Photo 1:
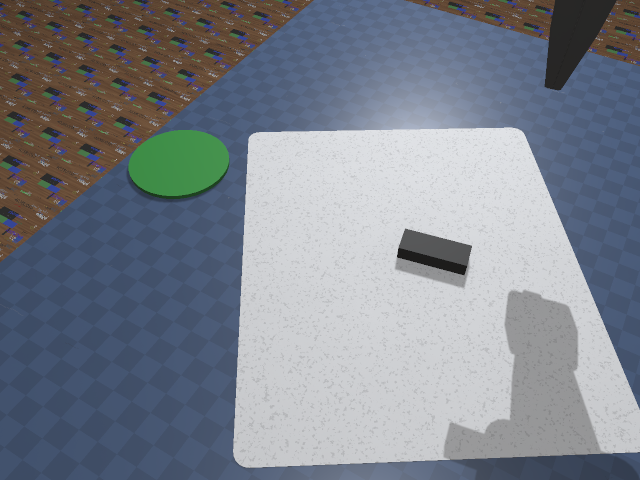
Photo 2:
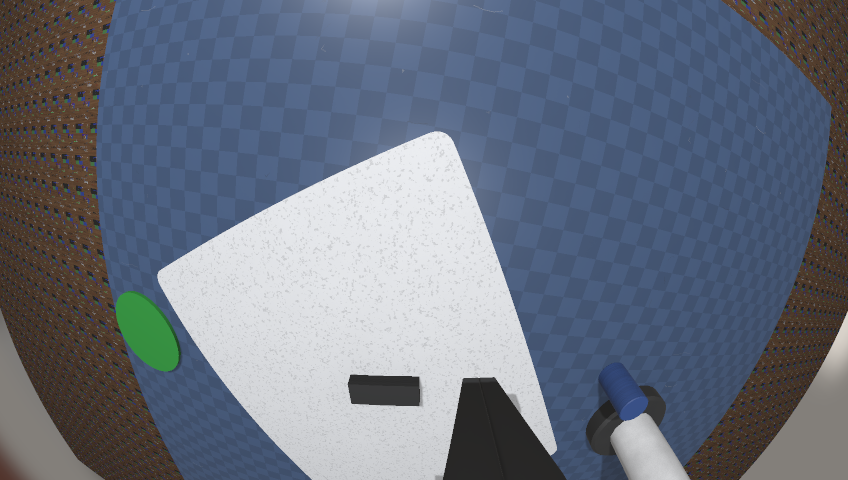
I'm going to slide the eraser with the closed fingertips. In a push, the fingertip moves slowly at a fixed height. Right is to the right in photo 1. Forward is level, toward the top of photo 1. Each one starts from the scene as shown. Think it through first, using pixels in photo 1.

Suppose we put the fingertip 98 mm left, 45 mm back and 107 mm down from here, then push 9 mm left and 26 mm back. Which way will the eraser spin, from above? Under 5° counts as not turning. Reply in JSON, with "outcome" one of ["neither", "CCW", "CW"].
Center of mass: [434, 251]
Path: [416, 220] to [408, 242]
Looking along the push, its line passes 22 mm right of the center of mass.
Pushing on the right turns it counterclockwise.
Answer: {"outcome": "CCW"}

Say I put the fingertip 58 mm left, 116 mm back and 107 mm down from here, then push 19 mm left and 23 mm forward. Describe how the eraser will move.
Center of mass: [434, 251]
Path: [476, 286] to [448, 264]
The line of the push goes through the center of mass.
The fingertip meets that side 58° from head-on, so it slides along it, and the force ends up right of the center of mass.
That turns it counterclockwise.
Answer: It slides, and turns counterclockwise by about 10° (seen from above).

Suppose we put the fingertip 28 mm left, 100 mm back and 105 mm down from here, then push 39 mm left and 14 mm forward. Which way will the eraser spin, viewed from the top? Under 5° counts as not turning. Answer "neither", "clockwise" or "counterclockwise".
Center of mass: [434, 251]
Path: [510, 269] to [459, 256]
Looking along the push, its line passes 1 mm right of the center of mass.
That leaves almost no lever to turn it.
Answer: neither

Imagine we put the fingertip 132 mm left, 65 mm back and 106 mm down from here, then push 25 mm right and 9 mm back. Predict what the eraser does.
Center of mass: [434, 251]
Path: [379, 237] to [410, 245]
The line of the push goes through the center of mass.
That leaves almost no lever to turn it.
Answer: It slides along with almost no turn.
